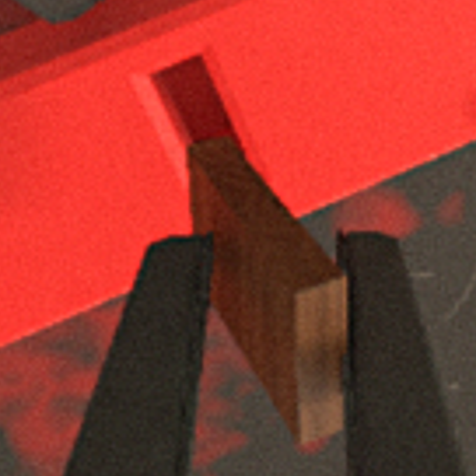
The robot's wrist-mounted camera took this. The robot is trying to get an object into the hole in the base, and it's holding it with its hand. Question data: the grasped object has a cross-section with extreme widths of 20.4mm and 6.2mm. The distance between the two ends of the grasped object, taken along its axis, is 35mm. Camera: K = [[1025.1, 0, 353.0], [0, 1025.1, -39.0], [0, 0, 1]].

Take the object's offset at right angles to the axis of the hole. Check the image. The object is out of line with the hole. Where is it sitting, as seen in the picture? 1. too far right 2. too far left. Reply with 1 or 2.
2
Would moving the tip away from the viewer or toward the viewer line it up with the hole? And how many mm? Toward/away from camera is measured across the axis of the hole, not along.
3.7 mm toward
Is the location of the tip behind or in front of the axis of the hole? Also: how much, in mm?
3.7 mm behind
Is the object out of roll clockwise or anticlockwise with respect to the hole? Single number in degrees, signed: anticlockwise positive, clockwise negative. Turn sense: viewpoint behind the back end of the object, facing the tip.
-19
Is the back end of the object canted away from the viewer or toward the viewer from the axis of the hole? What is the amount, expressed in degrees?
2° toward
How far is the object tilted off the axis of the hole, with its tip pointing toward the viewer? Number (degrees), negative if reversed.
-2
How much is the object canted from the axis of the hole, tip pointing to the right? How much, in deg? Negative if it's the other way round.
-13
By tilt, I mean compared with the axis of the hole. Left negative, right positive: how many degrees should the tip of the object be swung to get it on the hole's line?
13°
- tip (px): (210, 205)
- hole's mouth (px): (203, 130)
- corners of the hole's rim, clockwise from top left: (147, 81), (202, 58), (255, 176), (205, 198)
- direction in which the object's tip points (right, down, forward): [-0.47, -0.29, 0.83]
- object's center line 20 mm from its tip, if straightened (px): (232, 303)
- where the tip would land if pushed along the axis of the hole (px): (198, 153)
